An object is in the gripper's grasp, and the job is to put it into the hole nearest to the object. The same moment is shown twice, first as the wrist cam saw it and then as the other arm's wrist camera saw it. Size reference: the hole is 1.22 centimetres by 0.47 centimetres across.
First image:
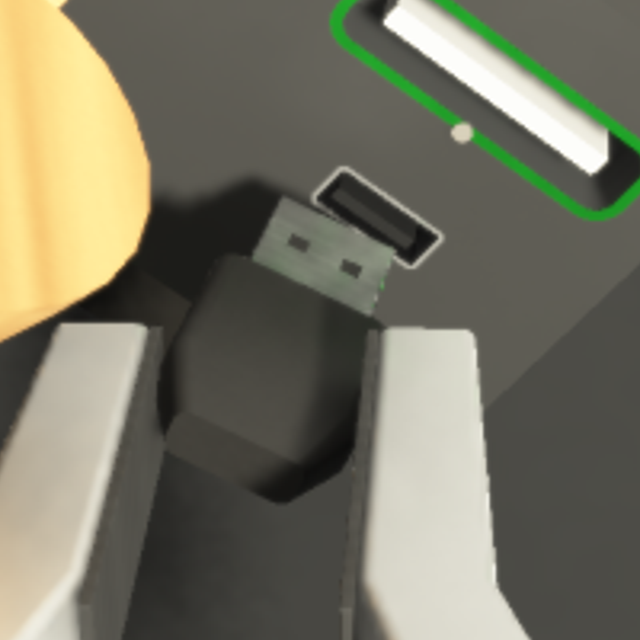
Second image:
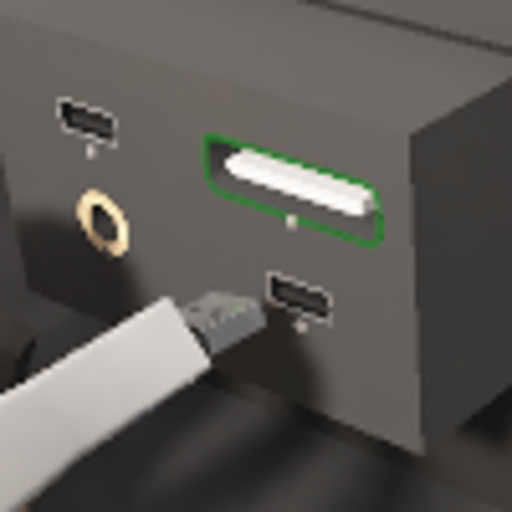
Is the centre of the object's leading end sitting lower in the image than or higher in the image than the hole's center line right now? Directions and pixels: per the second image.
Higher
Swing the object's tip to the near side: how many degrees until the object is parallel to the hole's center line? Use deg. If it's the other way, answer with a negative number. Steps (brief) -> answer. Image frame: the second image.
If it were straight, the object would be seen about 53° from end-on
It's seen about 60° from end-on
Its rear end leans 60 - 53 = 7° to the far side, so its tip points to the near side
Final answer: -7
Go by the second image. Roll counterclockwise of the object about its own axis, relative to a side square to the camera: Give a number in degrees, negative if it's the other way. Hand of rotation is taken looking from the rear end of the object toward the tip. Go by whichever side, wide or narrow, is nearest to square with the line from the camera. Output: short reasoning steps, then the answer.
Across its tip, its midline runs from (235, 295) to (243, 321)
Square to the camera, that would run from (232, 295) to (246, 321)
So it's rolled about 21° clockwise
Final answer: -21
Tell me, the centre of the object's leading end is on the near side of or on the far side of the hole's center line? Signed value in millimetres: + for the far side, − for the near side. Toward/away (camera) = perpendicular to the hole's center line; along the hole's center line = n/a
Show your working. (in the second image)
The second image: tip at (239, 308), hole at (299, 297)
The first image: tip at (331, 239), hole at (377, 218)
Let g be the gap along the axis, d the offset away from the second image's camera, and s the offset downward in the second image
s ≈ -3.3 mm
In the second image it looks 8.5 mm out along the axis: 0.78 g + 0.63 d + 0.01 s = 8.5
In the first image it looks -3.9 mm across the axis (right is positive): -0.98 d + 0.18 s = -3.9
Solving: g = 8.2 mm, d = 3.4 mm
Final answer: 3.4
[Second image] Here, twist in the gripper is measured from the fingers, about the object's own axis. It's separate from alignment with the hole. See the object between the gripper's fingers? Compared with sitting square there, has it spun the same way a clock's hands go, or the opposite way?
It has spun the same way as a clock's hands, by 23°.
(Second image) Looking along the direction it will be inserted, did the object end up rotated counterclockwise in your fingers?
No
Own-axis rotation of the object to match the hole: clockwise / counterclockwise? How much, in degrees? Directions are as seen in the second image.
16 degrees clockwise
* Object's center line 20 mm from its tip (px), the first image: (272, 371)
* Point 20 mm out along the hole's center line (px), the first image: (352, 351)
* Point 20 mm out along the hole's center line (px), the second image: (208, 354)
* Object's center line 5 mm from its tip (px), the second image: (214, 322)
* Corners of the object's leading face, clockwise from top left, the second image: (212, 291), (259, 298), (267, 326), (220, 317)
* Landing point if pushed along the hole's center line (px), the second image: (275, 286)
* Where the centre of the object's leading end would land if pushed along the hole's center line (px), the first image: (342, 189)
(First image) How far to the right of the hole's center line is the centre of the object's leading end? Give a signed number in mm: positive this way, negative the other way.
-4.0
